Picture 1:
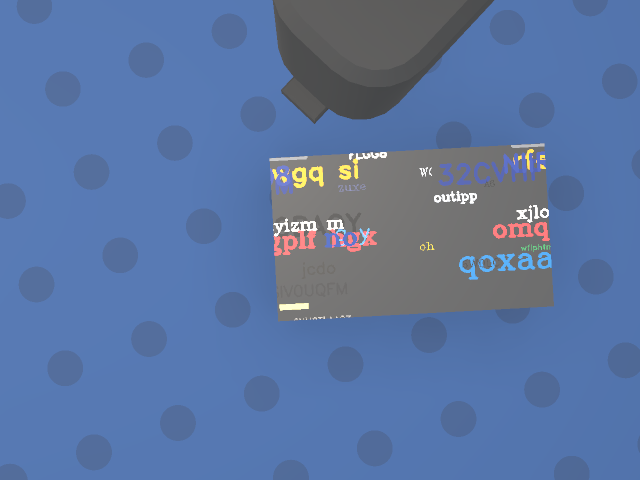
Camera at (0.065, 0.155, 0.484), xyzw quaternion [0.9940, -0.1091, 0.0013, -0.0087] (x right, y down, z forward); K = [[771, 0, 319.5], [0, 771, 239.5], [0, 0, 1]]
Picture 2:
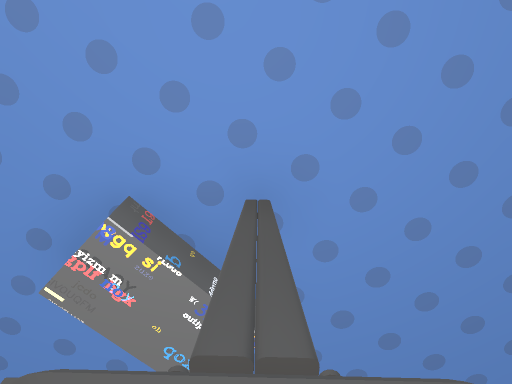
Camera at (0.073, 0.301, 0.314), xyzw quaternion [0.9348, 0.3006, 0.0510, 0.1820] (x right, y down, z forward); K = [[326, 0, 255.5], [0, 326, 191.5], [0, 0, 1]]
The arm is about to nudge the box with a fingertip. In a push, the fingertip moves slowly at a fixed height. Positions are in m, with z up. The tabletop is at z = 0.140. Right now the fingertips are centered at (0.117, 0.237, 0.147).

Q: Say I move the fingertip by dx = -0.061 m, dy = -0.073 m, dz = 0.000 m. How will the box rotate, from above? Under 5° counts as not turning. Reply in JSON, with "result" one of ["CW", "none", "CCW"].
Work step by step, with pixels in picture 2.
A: The push goes from (257, 209) to (102, 245).
In picture 2, it goes mostly left.
The center of mass is at (162, 300). Projected to the push's height, it's at (165, 293).
The push's line passes above the center of mass.
Pushing left, above the center of mass, turns it counterclockwise.
Answer: {"result": "CCW"}

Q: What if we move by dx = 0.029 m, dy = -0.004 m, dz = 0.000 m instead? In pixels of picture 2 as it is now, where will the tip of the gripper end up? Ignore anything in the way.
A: (293, 241)

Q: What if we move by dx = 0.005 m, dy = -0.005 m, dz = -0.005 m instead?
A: (259, 216)
